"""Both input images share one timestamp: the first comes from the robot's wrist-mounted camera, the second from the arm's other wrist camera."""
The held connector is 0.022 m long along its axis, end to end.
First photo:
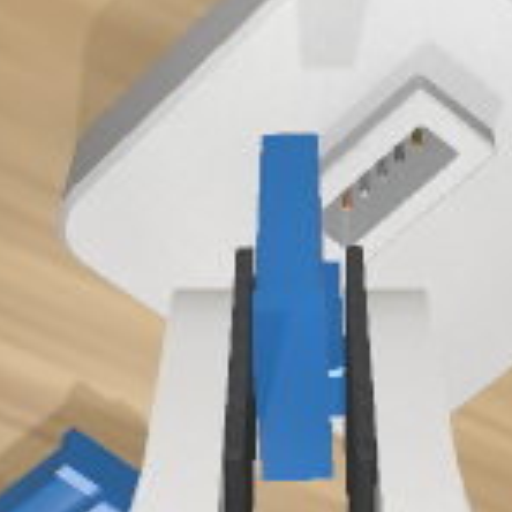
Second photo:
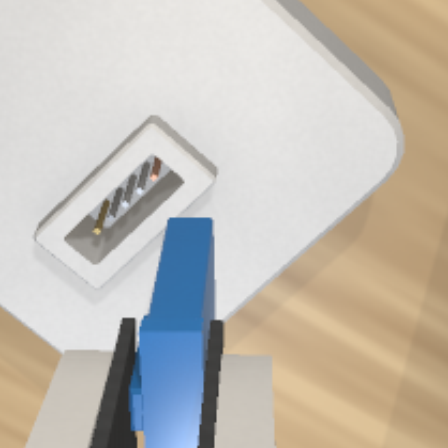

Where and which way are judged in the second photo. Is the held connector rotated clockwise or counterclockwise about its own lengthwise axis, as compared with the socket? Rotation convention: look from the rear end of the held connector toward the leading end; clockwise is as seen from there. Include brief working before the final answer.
Across its leading end, its midline runs from (169, 278) to (215, 278)
Matched to the socket, that would run from (176, 264) to (208, 291)
So it's rolled about 45° counterclockwise
=> counterclockwise

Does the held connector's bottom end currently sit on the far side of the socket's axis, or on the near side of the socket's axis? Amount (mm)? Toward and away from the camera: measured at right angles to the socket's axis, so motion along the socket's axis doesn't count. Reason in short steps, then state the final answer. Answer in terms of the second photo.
The second photo: leading end at (192, 278), socket at (123, 210)
The first photo: leading end at (293, 202), socket at (383, 188)
Let g be the gap along the axis, d the offset away from the second photo's camera, and s the offset to the right in the second photo
s ≈ 9.3 mm
In the second photo it looks 5.1 mm out along the axis: 0.49 g + 0.87 d - 0.07 s = 5.1
In the first photo it looks 0.5 mm out along the axis: 0.63 g - 0.75 d - 0.22 s = 0.5
Solving: g = 7.1 mm, d = 2.6 mm
=> far side, 2.6 mm

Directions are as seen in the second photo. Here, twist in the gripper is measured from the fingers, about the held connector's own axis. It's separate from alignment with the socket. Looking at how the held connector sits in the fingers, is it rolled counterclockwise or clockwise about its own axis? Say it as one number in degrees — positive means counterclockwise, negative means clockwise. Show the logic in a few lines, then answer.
Across its leading end, its midline runs from (169, 278) to (215, 278)
Square in the fingers, that would run from (169, 277) to (215, 278)
So it's rolled about 2° counterclockwise
=> 2

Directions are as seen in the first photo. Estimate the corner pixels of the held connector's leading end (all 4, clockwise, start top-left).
(260, 132), (317, 130), (324, 269), (270, 270)

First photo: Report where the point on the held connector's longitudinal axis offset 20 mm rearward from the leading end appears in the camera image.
(292, 376)

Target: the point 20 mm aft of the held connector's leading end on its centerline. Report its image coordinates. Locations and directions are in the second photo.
(175, 397)

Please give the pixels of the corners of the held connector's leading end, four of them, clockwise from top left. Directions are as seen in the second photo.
(167, 216), (213, 216), (216, 337), (172, 337)

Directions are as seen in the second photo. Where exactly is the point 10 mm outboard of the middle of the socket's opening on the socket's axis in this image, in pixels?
(109, 255)

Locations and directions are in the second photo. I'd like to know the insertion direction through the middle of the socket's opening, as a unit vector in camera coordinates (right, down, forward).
[-0.01, -0.32, 0.95]

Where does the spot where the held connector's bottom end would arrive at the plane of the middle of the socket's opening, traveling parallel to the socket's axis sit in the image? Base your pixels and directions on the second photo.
(197, 244)

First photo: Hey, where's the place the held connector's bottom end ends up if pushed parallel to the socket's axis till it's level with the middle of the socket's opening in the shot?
(293, 153)
